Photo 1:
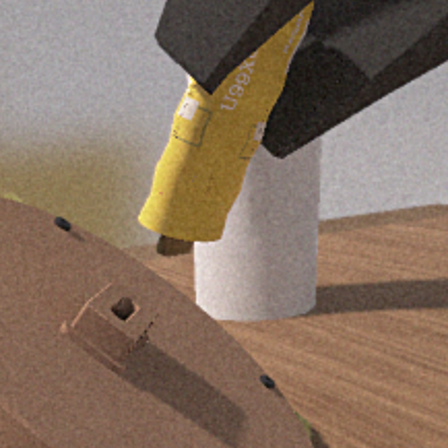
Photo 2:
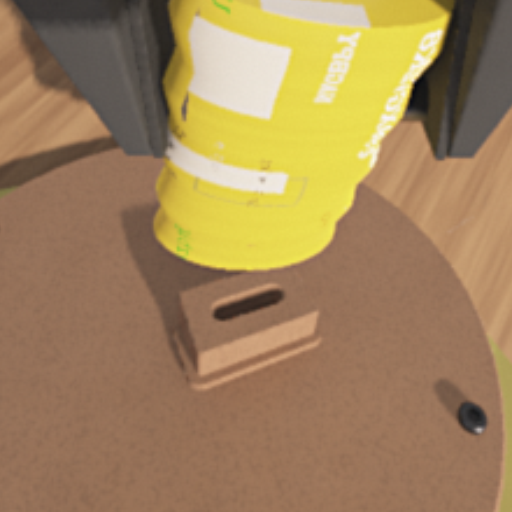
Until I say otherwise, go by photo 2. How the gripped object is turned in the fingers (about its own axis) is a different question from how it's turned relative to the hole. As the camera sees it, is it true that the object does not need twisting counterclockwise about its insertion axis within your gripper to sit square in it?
Yes

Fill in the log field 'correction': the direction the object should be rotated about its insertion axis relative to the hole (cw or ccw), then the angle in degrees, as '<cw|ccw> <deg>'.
ccw 16

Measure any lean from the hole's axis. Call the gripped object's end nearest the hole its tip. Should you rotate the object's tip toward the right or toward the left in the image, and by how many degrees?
Toward the right, 7°

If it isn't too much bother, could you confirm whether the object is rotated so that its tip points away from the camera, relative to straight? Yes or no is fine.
Yes

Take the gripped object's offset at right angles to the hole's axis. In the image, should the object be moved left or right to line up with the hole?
Right

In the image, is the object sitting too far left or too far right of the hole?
Left

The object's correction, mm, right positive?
3.0 mm
